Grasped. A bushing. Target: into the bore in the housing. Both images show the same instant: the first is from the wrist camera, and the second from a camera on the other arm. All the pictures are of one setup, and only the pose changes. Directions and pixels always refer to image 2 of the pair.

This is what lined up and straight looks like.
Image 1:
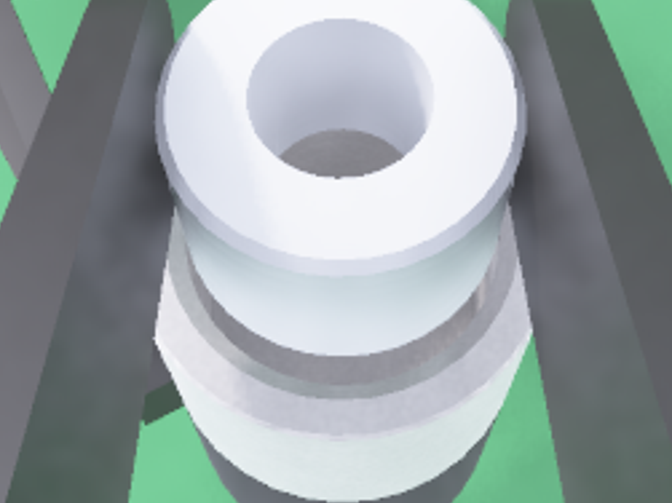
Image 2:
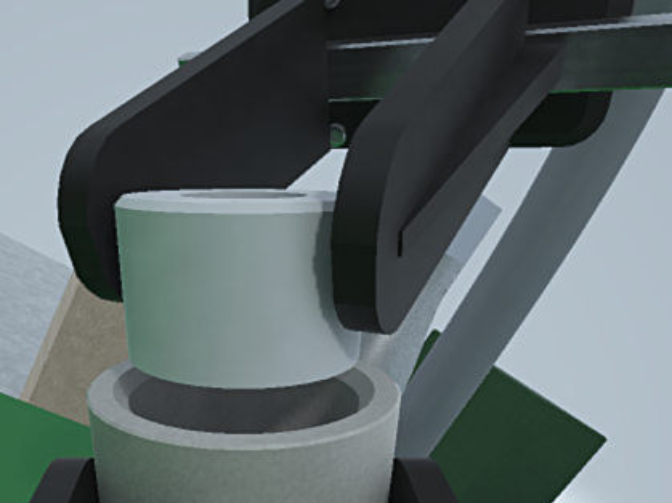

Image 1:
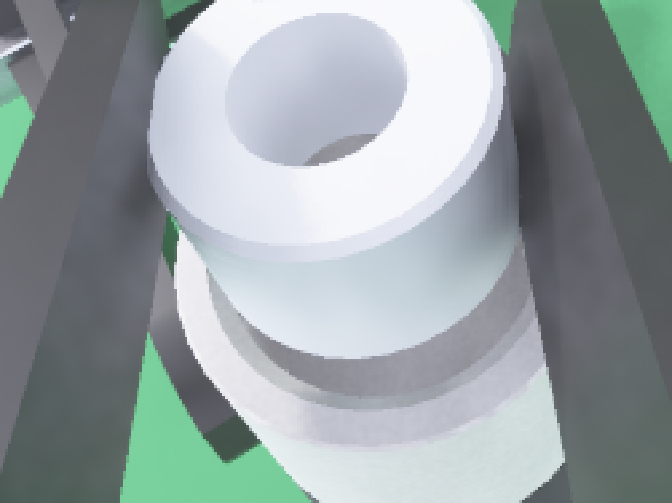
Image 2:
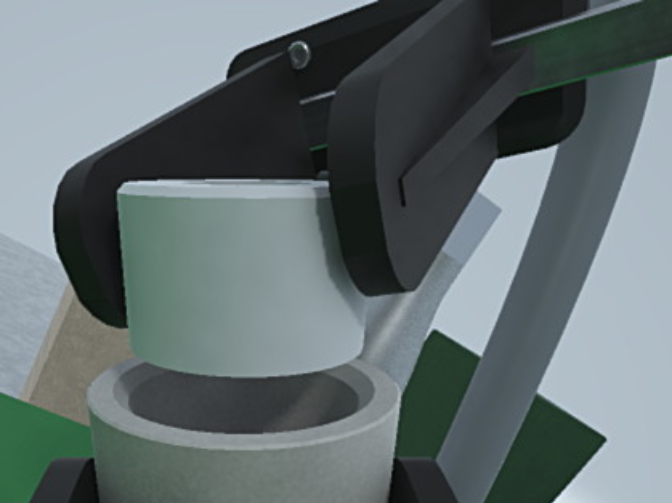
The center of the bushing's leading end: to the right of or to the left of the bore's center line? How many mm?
right, 0.3 mm
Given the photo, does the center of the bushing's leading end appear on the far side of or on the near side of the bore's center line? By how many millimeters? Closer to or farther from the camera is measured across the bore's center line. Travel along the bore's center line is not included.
near side, 0.2 mm

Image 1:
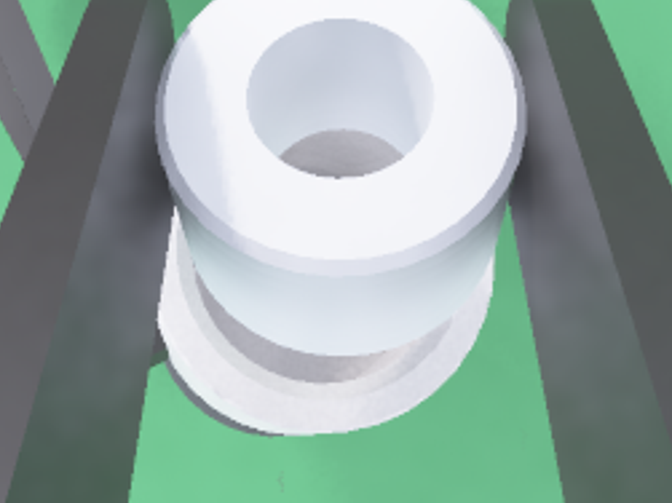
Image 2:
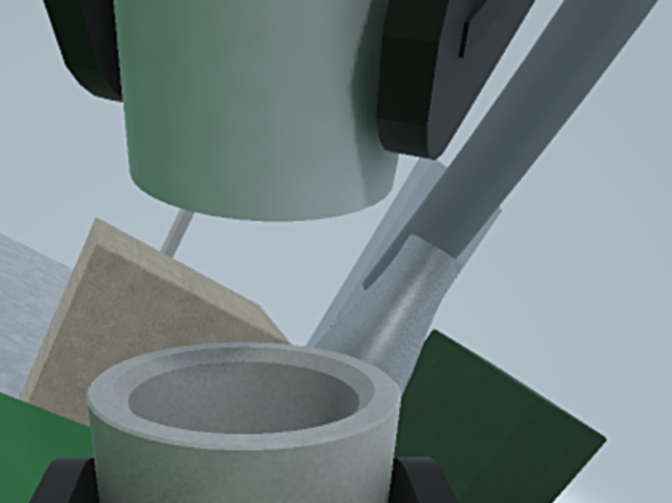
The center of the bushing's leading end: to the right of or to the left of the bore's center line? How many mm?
right, 2.3 mm
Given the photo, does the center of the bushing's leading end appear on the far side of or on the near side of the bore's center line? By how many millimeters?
near side, 0.6 mm

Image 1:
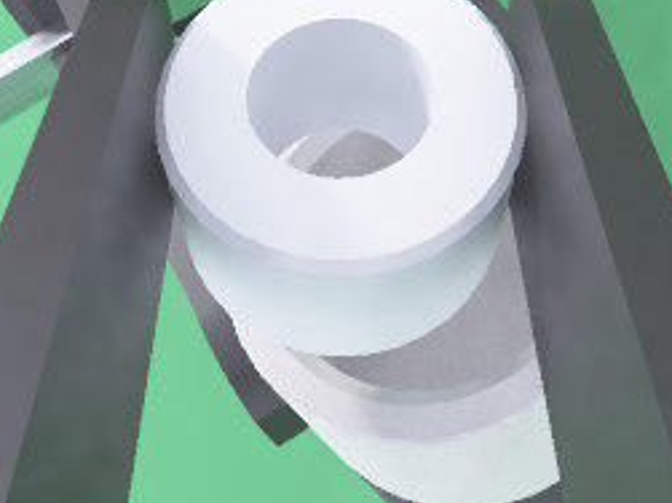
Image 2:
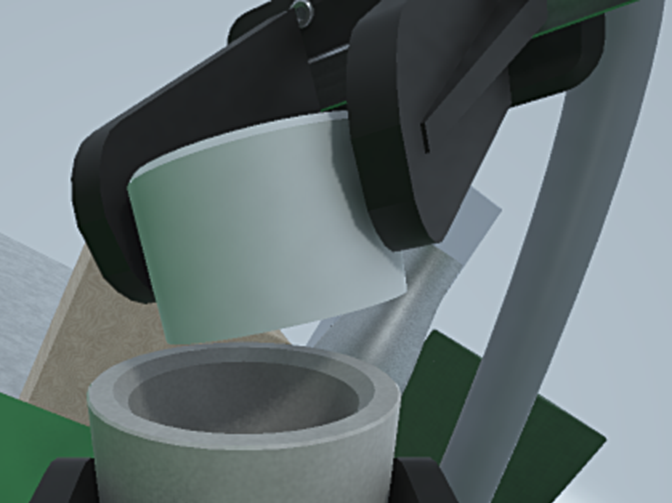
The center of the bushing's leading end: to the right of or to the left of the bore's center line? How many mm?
right, 5.5 mm
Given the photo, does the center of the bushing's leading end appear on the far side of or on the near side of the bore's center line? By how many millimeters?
near side, 2.0 mm

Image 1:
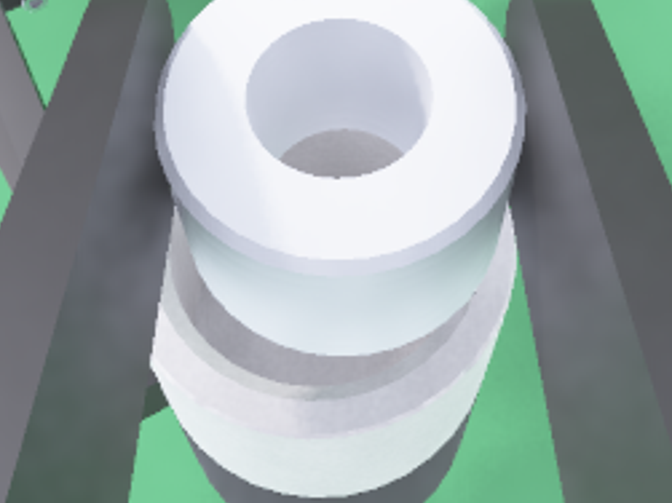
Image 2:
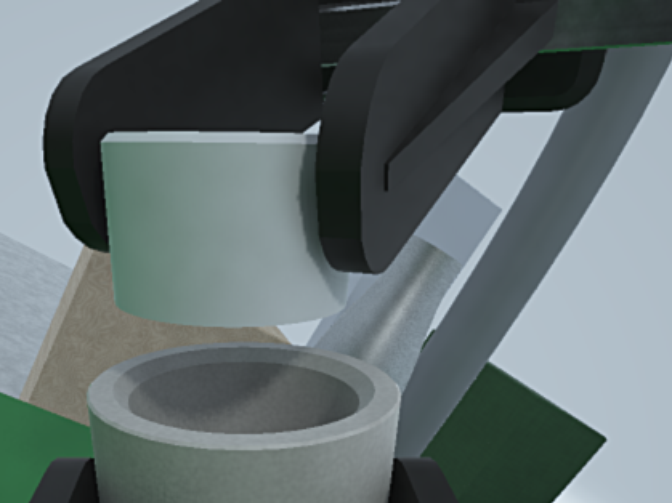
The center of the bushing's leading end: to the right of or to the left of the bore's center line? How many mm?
left, 1.8 mm
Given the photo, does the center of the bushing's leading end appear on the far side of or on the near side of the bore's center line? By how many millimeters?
far side, 3.1 mm

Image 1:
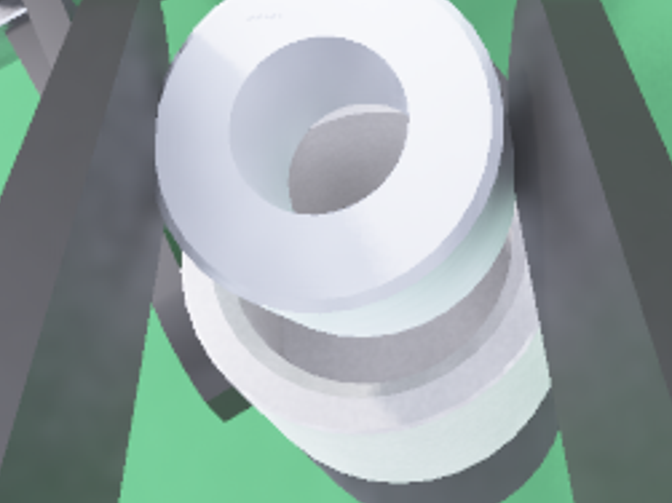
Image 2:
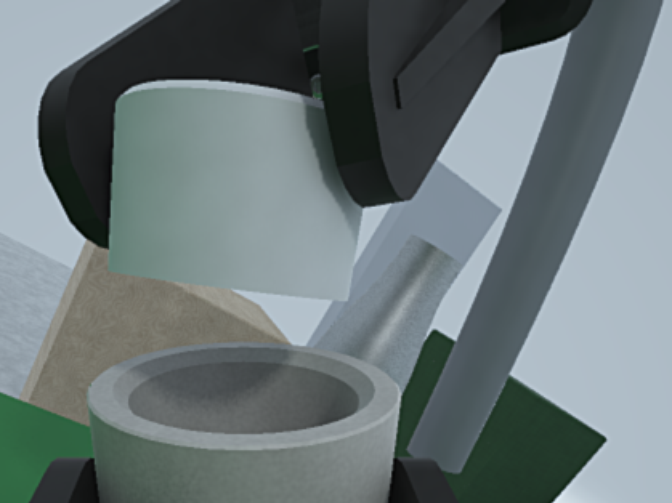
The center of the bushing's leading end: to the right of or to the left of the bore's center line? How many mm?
left, 2.0 mm
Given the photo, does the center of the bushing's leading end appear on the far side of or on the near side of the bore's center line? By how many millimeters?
far side, 0.8 mm
